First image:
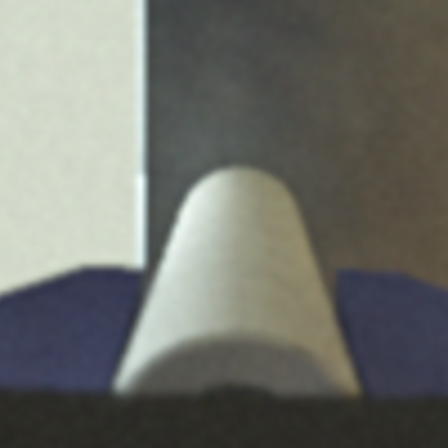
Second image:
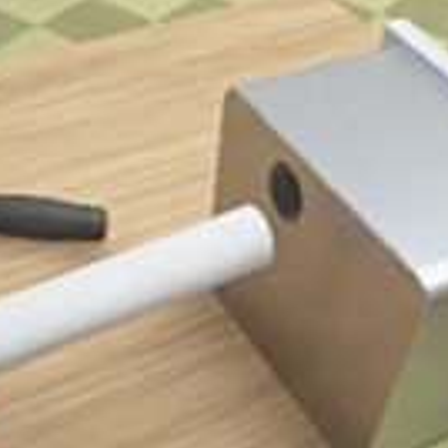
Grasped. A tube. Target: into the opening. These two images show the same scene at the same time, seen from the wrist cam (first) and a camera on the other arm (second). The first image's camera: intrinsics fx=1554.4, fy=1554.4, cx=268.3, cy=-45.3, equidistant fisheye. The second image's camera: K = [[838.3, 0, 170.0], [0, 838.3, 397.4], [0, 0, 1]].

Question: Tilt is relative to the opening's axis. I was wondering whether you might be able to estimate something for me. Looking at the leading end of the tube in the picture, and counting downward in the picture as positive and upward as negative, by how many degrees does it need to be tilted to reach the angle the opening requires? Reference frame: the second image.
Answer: +3°

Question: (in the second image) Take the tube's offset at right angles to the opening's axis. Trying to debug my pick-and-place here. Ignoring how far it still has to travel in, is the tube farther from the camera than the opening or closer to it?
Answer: Closer

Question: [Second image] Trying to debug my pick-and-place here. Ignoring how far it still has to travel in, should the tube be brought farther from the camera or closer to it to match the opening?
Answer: Farther
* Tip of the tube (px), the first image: (240, 227)
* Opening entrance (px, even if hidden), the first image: (237, 288)
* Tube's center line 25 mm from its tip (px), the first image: (239, 253)
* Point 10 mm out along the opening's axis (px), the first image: (232, 300)
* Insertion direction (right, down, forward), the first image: [0.05, 0.06, 1.00]
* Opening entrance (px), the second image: (285, 191)
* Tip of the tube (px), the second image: (256, 235)
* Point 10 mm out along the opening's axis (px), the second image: (250, 202)
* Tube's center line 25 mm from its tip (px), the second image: (162, 272)
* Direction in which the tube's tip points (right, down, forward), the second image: [0.89, -0.38, 0.26]
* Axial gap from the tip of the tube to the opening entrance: 0.014 m
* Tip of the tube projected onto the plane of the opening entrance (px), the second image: (305, 219)
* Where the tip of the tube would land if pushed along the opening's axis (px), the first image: (247, 215)
